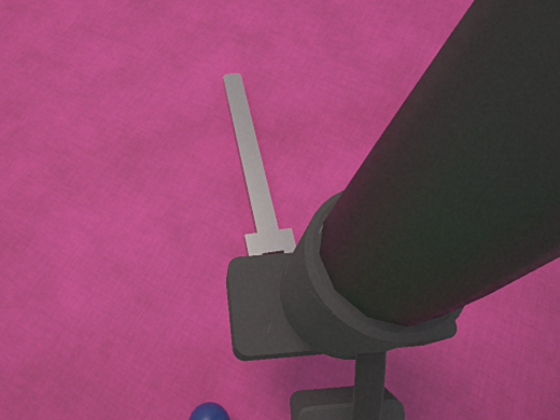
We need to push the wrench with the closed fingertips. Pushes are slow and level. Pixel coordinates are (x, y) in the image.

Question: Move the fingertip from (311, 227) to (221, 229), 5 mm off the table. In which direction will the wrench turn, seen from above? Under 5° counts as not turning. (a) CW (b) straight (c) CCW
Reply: a

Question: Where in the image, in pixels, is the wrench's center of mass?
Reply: (254, 176)

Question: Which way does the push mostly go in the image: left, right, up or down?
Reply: left
